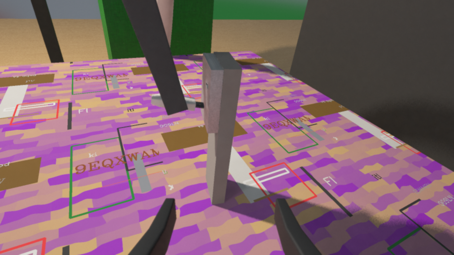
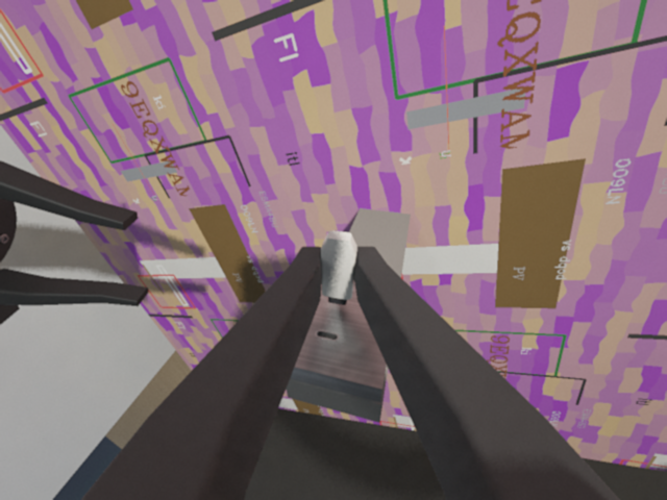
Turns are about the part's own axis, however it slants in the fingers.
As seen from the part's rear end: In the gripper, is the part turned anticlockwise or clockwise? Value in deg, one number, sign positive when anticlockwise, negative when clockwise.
-11.0
